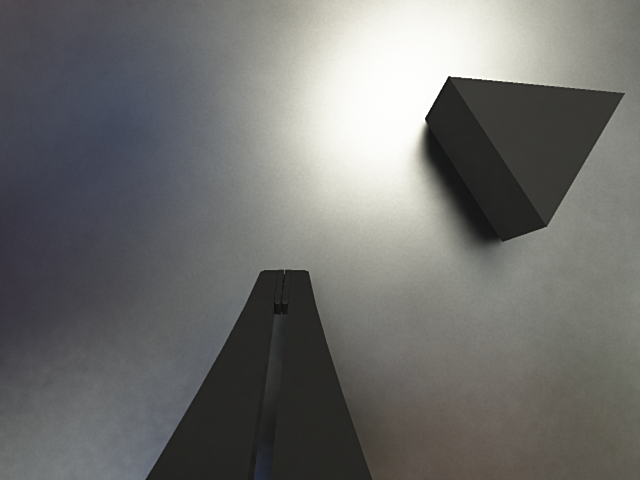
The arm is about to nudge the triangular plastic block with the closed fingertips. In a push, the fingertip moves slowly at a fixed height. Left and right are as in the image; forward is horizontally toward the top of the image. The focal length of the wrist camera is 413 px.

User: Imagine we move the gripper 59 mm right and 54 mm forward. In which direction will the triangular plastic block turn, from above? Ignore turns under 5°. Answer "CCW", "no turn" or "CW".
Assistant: CW

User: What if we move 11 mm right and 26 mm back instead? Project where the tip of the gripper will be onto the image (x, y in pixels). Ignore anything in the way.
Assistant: (322, 369)

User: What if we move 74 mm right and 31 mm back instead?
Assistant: (554, 389)

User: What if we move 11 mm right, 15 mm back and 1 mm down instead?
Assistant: (325, 329)

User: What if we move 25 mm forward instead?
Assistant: (286, 191)

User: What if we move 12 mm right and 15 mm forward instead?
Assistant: (326, 221)
